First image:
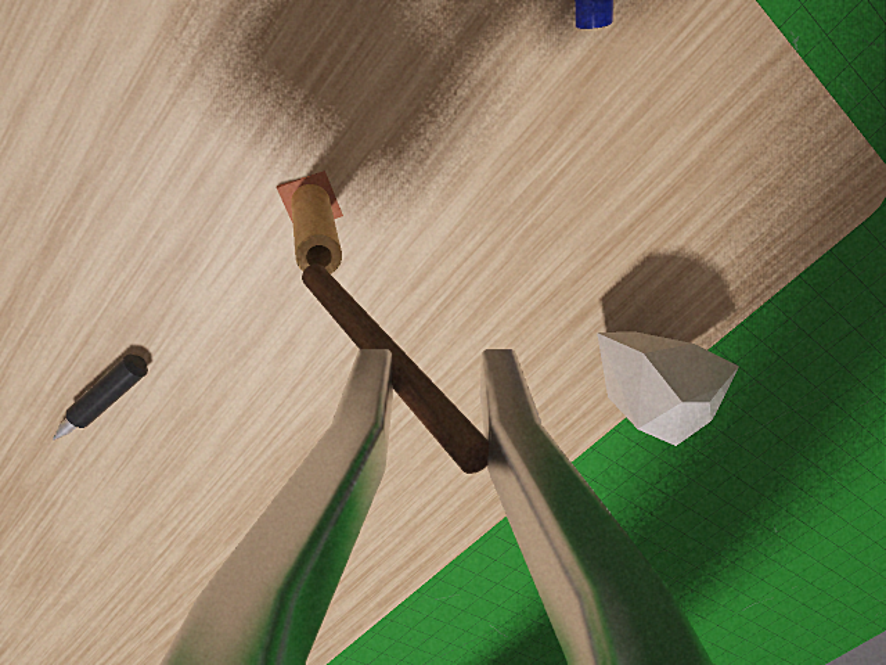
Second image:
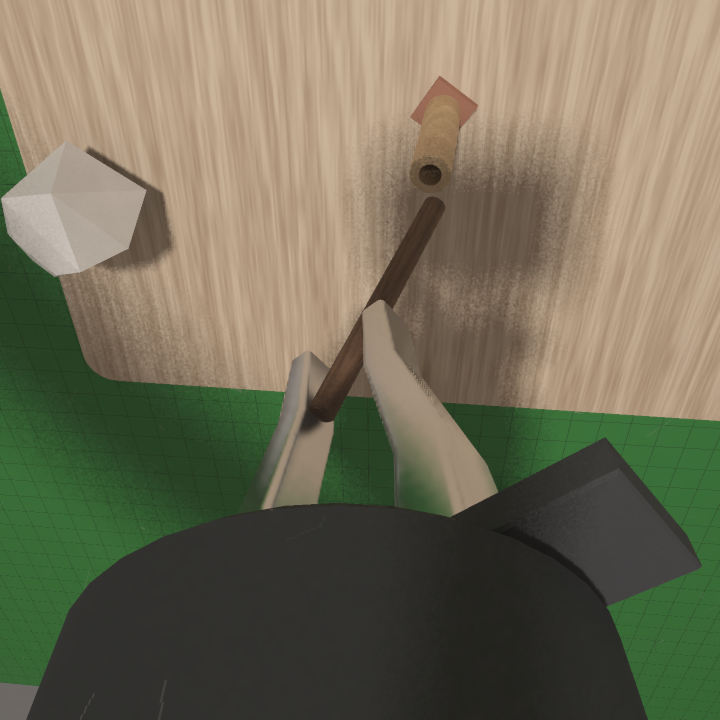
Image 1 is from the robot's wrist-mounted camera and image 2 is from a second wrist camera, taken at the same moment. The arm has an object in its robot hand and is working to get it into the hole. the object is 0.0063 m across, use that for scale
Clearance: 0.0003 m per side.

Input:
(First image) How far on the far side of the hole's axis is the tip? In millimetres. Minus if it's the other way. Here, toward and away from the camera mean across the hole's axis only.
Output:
-2.4

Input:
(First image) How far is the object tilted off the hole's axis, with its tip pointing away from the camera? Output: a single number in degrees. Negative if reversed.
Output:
-2

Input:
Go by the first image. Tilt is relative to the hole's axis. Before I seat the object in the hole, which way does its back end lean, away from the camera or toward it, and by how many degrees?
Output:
Away from the camera, by 2 degrees.

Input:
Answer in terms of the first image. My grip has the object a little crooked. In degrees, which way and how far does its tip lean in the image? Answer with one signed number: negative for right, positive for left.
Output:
17°

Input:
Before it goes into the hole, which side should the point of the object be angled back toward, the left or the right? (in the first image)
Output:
It should be angled back toward the right.
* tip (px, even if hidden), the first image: (313, 274)
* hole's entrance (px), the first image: (319, 256)
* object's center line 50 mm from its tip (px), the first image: (408, 380)
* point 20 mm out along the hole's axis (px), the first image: (324, 290)
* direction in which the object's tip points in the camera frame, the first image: [-0.50, -0.45, 0.74]
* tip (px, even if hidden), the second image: (435, 204)
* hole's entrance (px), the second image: (430, 175)
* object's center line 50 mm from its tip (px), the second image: (364, 335)
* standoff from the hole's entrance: 15.5 mm
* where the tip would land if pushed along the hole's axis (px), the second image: (440, 177)
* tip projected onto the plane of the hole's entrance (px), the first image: (310, 249)

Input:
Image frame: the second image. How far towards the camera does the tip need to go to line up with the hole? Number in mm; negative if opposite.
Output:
0.0

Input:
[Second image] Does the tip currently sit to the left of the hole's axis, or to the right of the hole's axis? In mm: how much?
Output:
right, 3.1 mm

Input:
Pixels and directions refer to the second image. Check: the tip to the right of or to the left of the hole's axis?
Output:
right
